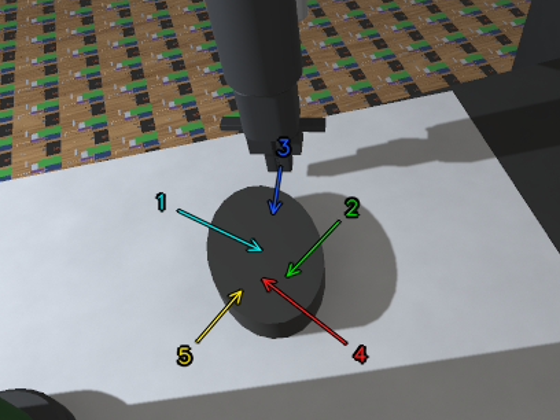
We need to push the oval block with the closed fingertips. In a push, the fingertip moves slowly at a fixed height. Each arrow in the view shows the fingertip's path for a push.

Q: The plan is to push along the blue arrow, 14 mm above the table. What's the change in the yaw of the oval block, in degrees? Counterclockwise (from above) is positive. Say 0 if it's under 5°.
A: 0
